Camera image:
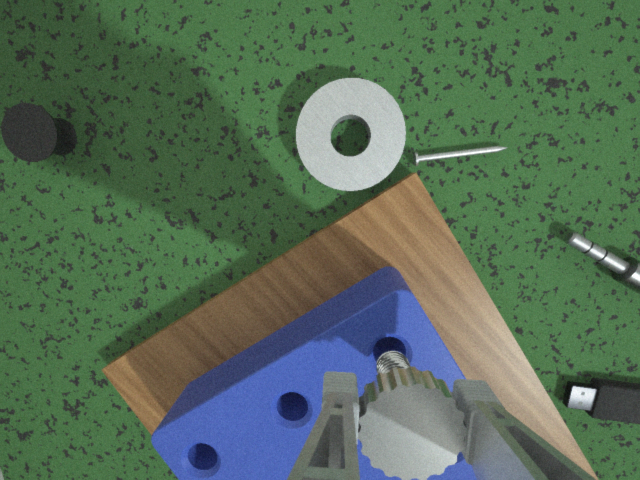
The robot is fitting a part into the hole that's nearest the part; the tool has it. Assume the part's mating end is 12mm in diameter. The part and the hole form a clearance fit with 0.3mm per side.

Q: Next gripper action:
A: It's lined up and straight, so push it straight in.
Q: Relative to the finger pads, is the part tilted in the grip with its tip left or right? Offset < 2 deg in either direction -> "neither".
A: neither
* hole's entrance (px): [390, 354]
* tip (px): [392, 365]
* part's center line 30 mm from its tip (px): [408, 419]
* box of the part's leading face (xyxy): [376, 350, 408, 379]
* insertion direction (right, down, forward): [0.05, -0.17, 0.98]
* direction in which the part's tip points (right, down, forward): [0.04, -0.18, 0.98]
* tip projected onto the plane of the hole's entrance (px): [389, 354]
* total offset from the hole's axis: 0.3 mm
